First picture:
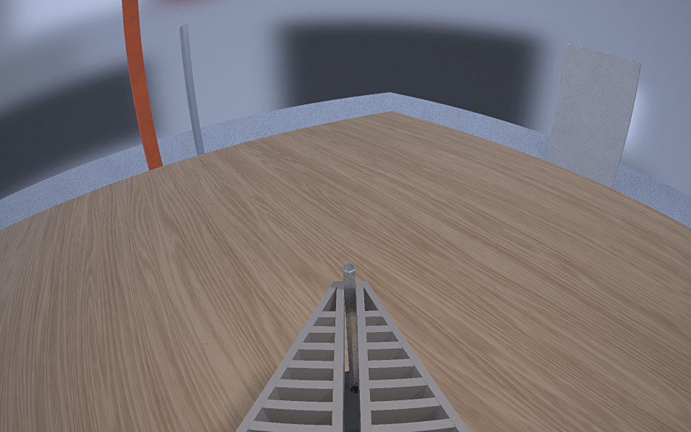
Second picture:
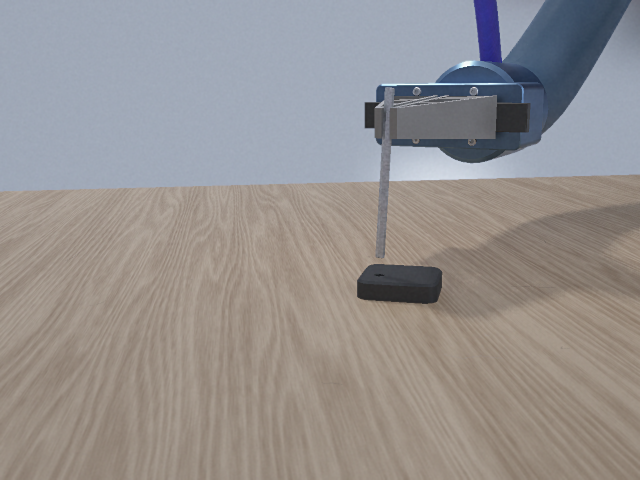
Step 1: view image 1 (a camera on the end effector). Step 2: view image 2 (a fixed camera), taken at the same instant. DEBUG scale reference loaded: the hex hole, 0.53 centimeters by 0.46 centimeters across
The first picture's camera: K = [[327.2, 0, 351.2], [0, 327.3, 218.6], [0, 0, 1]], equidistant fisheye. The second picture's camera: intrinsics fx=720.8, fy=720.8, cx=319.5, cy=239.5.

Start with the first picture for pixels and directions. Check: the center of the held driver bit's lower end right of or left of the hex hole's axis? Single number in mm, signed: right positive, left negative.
-0.5
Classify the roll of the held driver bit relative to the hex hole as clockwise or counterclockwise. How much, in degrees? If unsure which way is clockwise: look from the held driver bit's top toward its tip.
Unclear from this view: probably between 27° clockwise and 5° counterclockwise. I'd look again from closer, or from another side.
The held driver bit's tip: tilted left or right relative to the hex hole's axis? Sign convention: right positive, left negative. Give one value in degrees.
1
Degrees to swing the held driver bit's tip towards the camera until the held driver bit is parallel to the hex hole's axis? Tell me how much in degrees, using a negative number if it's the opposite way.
4
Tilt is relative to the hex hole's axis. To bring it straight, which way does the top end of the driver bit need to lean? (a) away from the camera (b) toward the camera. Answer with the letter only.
a
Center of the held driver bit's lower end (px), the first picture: (353, 380)
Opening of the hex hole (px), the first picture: (354, 389)
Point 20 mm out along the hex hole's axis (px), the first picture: (354, 370)
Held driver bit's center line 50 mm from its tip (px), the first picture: (351, 325)
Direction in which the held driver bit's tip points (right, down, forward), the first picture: [0.02, 0.81, 0.58]
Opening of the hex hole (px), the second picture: (379, 274)
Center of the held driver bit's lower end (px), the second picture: (379, 257)
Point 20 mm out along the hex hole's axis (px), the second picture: (379, 235)
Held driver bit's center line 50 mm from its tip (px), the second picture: (385, 156)
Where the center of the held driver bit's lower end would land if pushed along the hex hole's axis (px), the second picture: (379, 275)
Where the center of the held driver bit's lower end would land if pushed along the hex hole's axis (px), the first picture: (353, 388)
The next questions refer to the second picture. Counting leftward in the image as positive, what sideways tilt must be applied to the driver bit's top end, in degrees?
3°
